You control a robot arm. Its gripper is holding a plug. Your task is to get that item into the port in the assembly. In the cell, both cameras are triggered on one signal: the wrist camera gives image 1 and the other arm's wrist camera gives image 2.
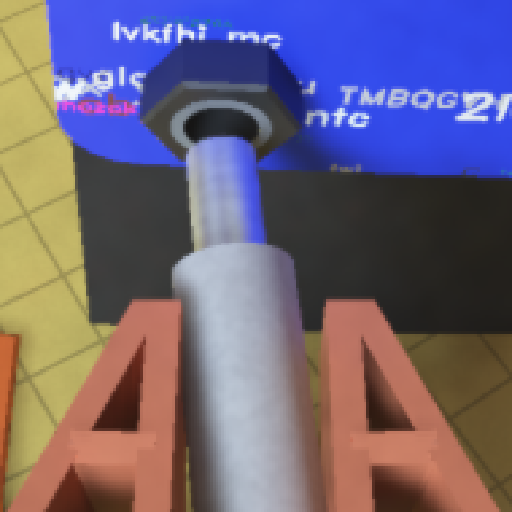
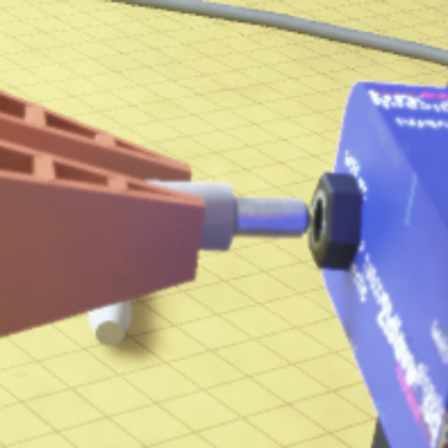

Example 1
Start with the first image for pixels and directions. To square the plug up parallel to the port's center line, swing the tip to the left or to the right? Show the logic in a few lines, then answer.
Tip at (219, 147)
20 mm back along its center line: (245, 382)
If it were straight, that would be at (215, 383)
The difference has a component of 29.7 px to the right
At about 14.12 px/mm, that's 29.7 / 14.12 = 2.1 mm
Its back end leans asin(2.1 / 20) = 6° that way, so its tip points to the left
Answer: Right

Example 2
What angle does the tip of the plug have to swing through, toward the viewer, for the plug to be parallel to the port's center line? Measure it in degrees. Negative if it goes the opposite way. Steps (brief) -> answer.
Tip at (219, 147)
20 mm back along its center line: (245, 382)
If it were straight, that would be at (215, 383)
The difference has a component of 0.7 px away from the viewer
At about 5.07 px/mm, that's 0.7 / 5.07 = 0.1 mm
Its back end leans asin(0.1 / 20) = 0° that way
Answer: 0

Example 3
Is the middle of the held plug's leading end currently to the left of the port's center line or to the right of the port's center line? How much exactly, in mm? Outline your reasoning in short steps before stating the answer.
Tip at (219, 147), port at (221, 128)
Gap along the axis ≈ 1.8 mm
Pushed straight in, it lands at (220, 128)
Its miss has a component of 1.2 px to the left
Scale that way ≈ 12.46 px/mm
Offset = 1.2 / 12.46 = 0.1 mm
Answer: Left, 0.1 mm
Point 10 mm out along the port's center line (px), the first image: (219, 238)
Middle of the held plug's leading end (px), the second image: (305, 219)
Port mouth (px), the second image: (318, 220)
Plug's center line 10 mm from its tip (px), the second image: (233, 217)
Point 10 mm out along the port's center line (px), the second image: (245, 215)
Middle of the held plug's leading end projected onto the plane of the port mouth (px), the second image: (318, 219)

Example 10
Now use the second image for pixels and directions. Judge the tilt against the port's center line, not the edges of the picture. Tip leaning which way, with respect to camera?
Away from the camera.
